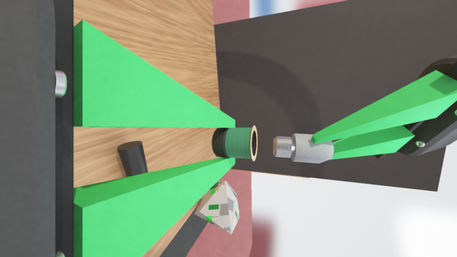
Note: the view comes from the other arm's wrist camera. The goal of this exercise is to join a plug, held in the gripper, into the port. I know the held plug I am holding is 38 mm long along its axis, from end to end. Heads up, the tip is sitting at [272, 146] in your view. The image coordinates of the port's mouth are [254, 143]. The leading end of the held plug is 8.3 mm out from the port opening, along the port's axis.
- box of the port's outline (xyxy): [251, 130, 256, 156]
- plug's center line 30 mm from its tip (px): [317, 148]
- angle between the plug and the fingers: 24.0°
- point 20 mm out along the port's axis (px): [290, 144]
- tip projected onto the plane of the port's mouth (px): [261, 145]

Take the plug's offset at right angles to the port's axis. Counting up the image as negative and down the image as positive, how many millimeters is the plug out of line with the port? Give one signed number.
+1.5 mm

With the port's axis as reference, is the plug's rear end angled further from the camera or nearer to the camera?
further

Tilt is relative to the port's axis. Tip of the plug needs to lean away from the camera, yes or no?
Yes

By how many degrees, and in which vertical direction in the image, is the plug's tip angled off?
1.8° up

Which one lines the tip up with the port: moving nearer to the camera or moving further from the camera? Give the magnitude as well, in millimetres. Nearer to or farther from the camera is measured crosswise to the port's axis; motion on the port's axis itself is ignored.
Can't tell exactly from this view: probably between 32.0 mm nearer and 19.0 mm nearer. I'd look again from closer, or from another side.
